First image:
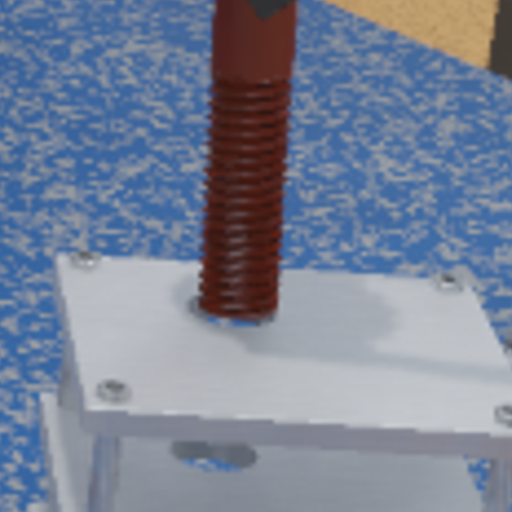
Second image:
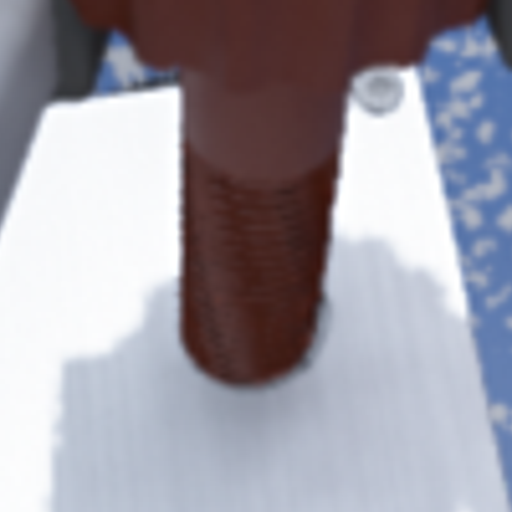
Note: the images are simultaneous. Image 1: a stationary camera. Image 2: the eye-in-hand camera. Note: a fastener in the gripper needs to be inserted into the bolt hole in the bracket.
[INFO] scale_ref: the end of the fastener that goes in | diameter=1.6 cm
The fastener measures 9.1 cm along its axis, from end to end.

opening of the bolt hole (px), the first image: [231, 309]
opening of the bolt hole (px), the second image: [255, 318]
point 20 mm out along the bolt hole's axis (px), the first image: [244, 211]
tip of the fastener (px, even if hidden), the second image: [249, 325]
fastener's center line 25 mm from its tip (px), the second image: [257, 219]
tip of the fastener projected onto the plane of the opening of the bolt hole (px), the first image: [237, 311]
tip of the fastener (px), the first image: [237, 307]

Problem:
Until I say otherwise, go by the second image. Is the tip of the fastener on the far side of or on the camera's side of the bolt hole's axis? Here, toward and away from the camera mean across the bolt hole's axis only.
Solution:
camera's side

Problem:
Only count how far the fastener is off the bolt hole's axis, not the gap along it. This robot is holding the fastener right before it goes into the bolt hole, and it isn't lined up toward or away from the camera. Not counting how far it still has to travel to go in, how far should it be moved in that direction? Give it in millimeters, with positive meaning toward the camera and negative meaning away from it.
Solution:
-1 mm
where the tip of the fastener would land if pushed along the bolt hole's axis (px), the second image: [249, 328]

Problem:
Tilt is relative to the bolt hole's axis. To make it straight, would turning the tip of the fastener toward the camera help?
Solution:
No
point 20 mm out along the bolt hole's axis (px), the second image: [251, 247]
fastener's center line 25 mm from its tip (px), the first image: [245, 181]

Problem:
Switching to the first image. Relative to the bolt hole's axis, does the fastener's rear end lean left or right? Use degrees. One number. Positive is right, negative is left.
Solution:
-3.8

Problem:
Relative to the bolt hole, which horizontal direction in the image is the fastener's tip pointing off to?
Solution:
Right

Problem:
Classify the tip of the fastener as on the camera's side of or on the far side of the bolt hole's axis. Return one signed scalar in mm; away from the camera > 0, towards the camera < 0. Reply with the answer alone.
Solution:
-1

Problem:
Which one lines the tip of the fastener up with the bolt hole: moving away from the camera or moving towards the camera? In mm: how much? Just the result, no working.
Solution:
1 mm away
